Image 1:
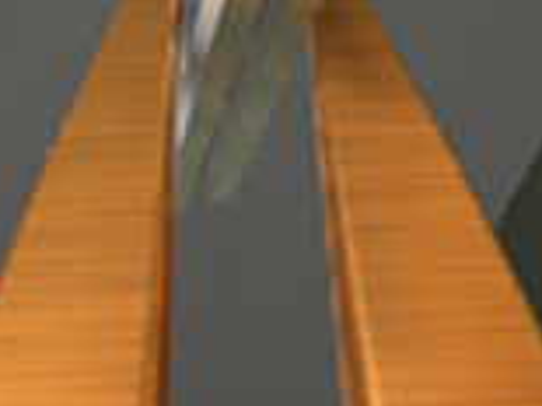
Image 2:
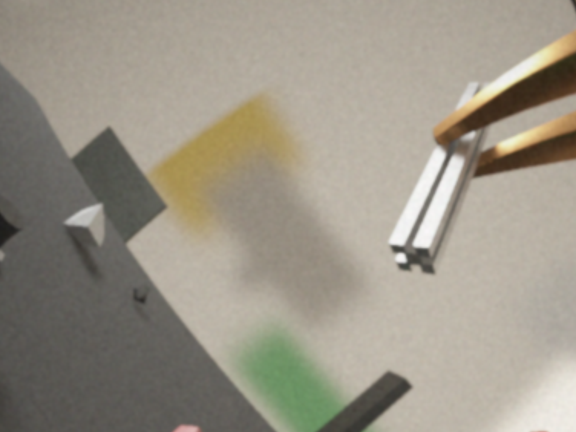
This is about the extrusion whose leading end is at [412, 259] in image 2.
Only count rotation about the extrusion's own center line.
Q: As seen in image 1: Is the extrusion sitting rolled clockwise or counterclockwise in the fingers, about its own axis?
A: counterclockwise
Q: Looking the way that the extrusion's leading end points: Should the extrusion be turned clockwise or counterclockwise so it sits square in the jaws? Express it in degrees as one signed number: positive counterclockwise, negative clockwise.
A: -13
